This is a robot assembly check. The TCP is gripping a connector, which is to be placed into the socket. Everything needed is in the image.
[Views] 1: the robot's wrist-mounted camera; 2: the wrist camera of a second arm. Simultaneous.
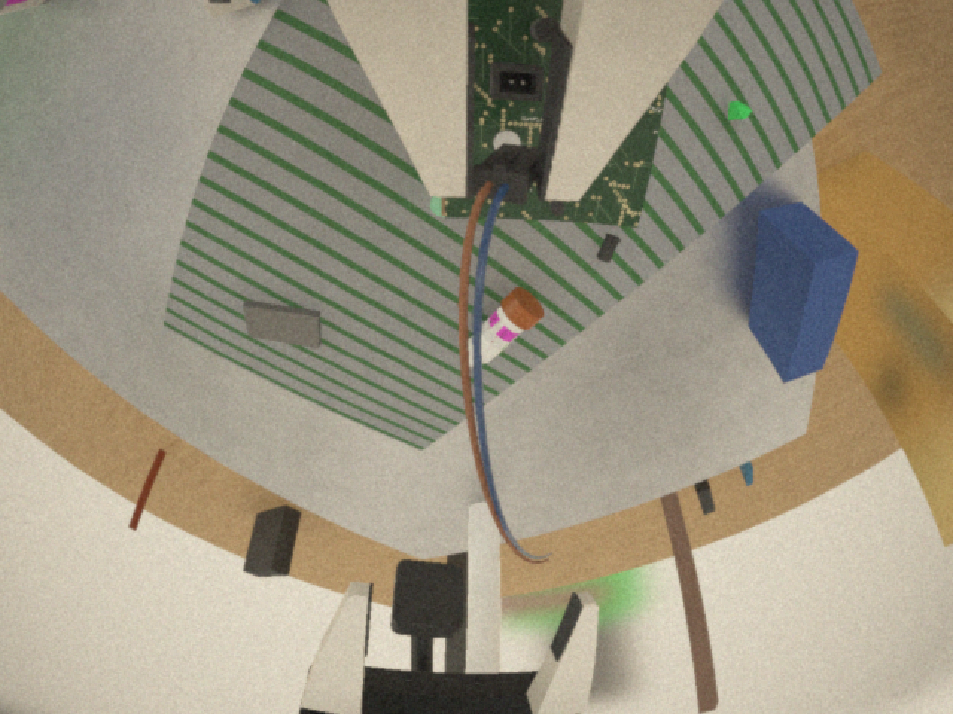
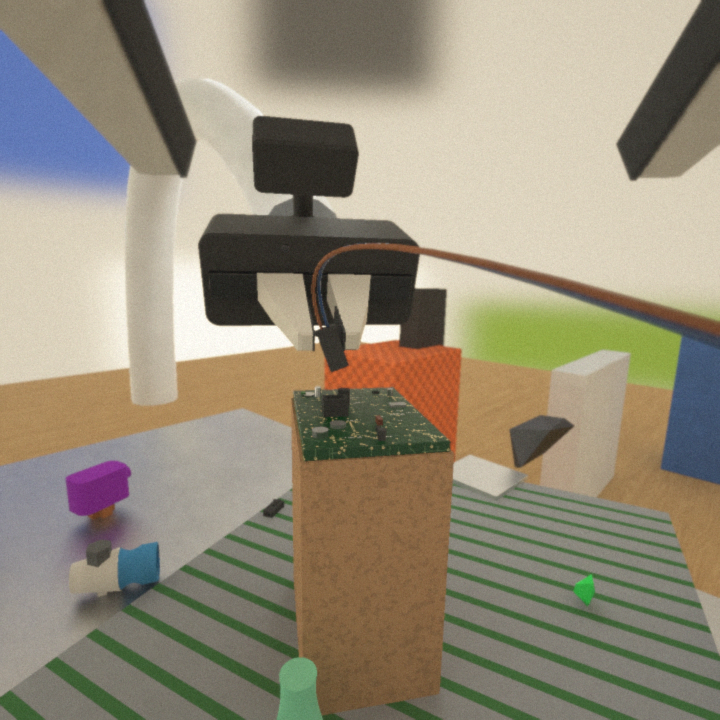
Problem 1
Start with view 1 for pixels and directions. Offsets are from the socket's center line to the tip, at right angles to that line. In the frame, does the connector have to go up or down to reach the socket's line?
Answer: It has to go up in the frame.
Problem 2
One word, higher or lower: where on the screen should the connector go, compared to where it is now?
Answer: higher
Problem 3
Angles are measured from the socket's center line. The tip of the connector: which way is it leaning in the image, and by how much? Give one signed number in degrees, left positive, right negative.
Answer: -20°
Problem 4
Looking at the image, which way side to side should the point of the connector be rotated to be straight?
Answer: Left
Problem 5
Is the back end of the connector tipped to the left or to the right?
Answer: left
